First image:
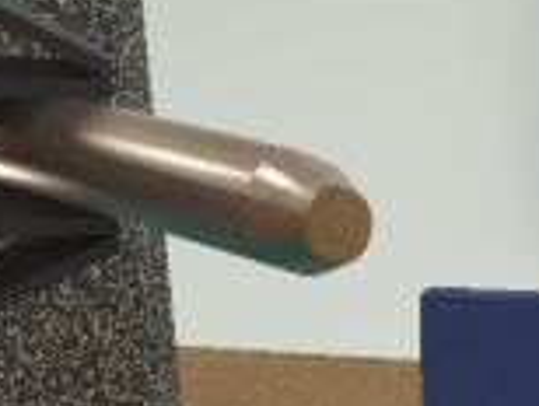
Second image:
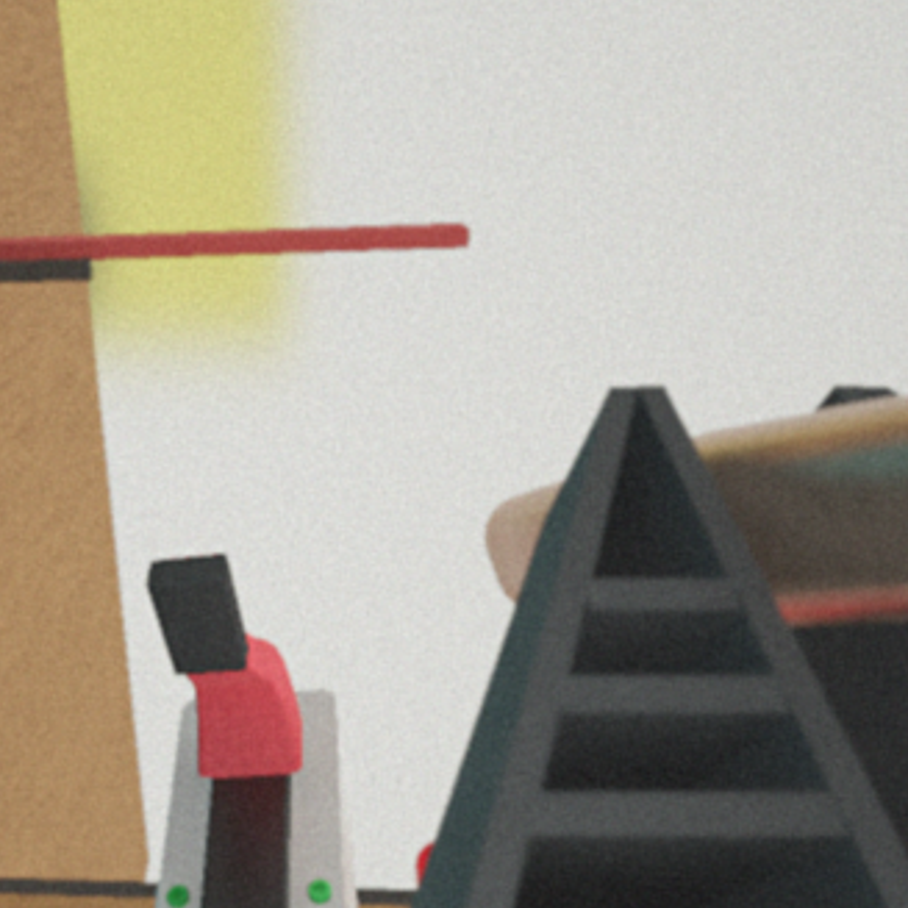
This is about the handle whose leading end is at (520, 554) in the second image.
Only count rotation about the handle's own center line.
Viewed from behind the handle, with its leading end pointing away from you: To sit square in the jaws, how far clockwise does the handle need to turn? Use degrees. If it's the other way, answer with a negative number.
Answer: +20
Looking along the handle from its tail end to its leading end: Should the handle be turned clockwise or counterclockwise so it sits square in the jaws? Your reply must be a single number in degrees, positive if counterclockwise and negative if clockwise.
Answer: -20
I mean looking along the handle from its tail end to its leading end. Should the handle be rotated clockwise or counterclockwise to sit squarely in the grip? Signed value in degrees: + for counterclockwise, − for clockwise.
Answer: -20
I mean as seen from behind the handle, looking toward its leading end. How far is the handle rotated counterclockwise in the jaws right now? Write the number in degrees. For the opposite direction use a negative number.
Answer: +20
